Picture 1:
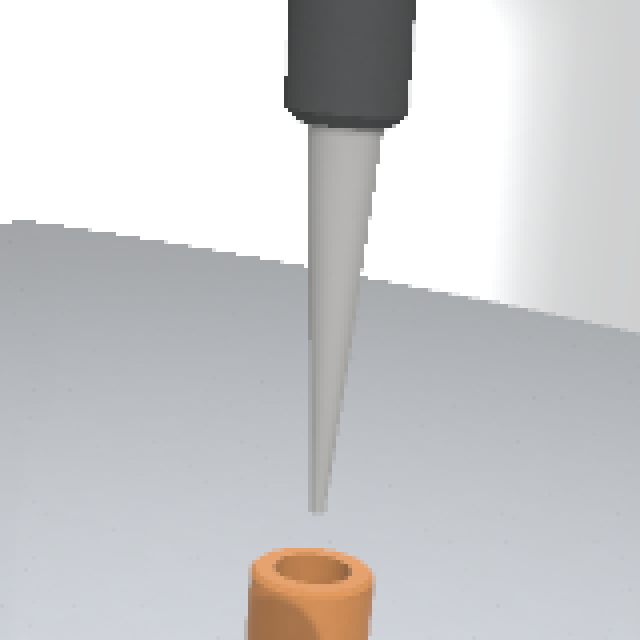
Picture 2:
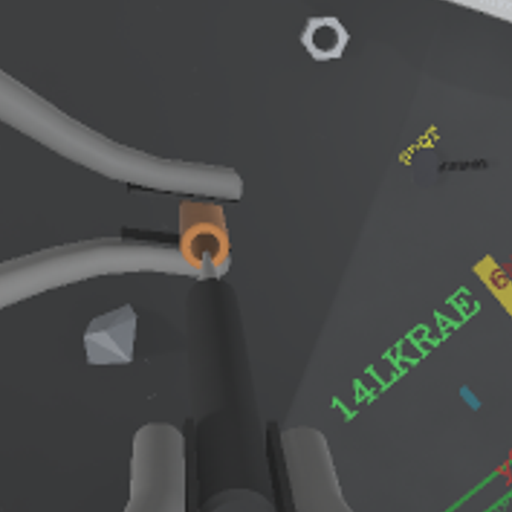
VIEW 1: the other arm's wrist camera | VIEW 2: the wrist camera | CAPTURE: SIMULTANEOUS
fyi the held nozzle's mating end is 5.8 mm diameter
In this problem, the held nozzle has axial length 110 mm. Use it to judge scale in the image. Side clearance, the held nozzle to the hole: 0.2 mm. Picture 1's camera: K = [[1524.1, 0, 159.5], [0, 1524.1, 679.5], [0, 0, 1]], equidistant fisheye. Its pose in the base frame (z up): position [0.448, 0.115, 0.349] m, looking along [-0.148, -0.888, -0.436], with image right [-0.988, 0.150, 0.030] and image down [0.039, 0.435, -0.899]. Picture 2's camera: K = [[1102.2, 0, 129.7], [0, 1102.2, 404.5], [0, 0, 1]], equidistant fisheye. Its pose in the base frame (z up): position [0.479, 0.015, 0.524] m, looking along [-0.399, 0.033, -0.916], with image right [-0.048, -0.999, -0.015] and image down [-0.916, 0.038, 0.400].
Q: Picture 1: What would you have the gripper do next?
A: It's lined up and straight, so slide it straight in.

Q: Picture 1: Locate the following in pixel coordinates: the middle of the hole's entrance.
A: (312, 568)

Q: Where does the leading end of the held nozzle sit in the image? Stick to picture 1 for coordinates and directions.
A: (317, 512)

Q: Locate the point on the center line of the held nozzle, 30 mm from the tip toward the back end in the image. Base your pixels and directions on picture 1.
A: (344, 130)

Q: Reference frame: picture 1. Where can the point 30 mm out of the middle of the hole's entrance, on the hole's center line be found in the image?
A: (340, 194)

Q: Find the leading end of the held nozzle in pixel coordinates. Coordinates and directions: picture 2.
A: (205, 253)

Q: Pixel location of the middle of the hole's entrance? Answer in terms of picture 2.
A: (205, 246)

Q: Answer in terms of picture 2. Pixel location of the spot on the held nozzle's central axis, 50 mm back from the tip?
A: (216, 339)

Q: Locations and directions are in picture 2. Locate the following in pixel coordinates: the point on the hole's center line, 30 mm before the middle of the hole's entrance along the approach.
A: (210, 291)

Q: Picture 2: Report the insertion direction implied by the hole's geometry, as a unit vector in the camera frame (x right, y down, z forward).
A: [0.03, -0.40, 0.91]

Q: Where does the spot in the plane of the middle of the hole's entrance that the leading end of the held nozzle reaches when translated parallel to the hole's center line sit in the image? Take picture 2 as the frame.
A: (205, 246)

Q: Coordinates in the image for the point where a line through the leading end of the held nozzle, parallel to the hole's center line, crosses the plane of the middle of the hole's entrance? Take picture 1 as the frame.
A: (312, 568)
